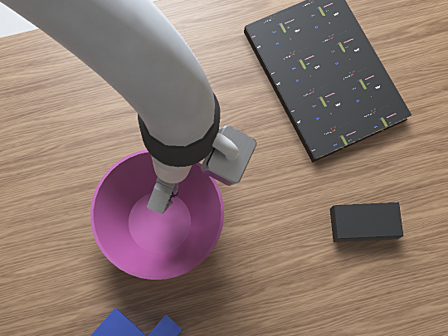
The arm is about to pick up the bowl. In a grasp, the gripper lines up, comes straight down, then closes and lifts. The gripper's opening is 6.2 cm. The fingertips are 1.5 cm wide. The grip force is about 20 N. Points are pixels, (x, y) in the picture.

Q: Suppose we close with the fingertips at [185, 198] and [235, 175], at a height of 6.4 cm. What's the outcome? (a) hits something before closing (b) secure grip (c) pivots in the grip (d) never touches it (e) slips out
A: d
